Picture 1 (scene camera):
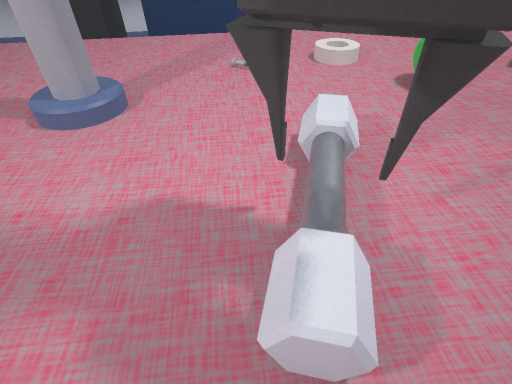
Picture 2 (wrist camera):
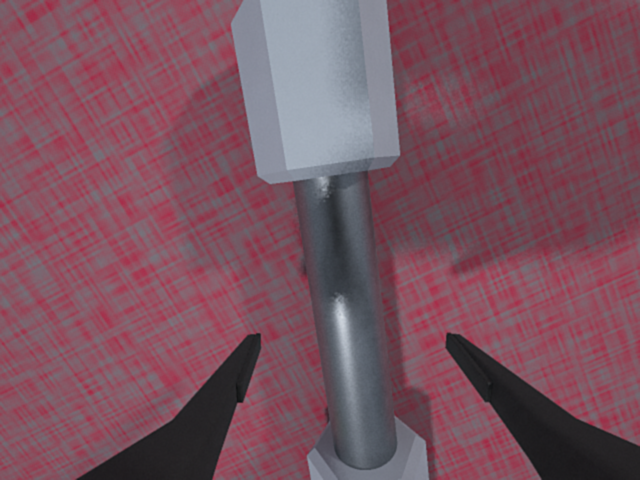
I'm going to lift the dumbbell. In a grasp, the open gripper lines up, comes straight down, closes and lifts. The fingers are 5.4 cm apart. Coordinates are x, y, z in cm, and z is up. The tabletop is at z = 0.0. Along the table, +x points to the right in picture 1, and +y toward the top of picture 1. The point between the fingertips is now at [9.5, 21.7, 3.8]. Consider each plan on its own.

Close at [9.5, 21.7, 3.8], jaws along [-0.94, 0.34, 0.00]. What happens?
The fingers miss it, and close on air.

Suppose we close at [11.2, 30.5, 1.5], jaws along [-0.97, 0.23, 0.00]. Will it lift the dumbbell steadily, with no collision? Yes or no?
No

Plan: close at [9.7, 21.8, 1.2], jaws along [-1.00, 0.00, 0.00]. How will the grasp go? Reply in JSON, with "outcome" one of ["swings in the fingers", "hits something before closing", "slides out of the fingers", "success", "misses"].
{"outcome": "success"}

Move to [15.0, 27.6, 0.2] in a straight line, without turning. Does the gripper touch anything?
Yes.
